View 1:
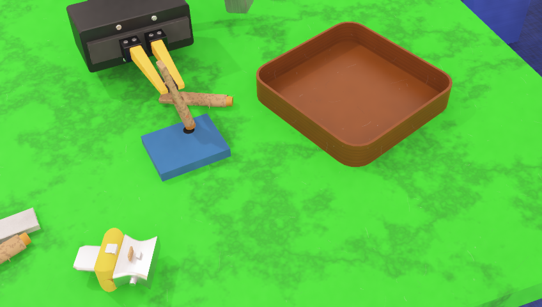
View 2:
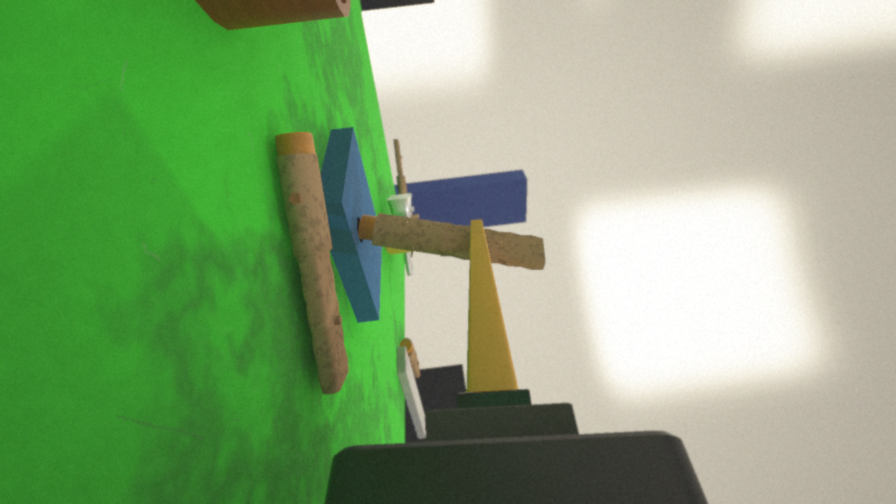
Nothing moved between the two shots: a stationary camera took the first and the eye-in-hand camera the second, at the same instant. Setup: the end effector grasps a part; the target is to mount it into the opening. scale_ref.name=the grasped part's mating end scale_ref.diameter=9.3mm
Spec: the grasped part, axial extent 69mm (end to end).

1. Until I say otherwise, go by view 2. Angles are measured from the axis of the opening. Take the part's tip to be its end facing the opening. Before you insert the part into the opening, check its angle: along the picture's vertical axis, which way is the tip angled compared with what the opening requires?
Up

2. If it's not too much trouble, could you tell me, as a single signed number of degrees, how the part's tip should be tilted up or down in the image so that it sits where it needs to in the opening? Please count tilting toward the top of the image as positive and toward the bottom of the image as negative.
-15°

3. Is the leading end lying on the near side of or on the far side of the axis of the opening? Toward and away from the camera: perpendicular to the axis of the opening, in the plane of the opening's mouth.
near side

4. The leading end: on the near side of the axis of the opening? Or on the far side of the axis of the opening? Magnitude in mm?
3 mm to the near side
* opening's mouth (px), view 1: (188, 129)
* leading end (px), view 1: (190, 126)
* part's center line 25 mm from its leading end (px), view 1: (180, 105)
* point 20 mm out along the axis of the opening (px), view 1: (186, 113)
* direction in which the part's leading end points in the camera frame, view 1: [0.28, 0.72, 0.64]
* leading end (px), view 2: (361, 226)
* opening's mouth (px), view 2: (359, 229)
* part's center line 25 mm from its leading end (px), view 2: (427, 236)
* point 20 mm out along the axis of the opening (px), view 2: (412, 223)
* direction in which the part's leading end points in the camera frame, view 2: [-0.99, -0.15, -0.02]
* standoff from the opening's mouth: 1 mm
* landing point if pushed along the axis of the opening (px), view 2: (357, 227)
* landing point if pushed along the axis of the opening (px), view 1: (191, 127)
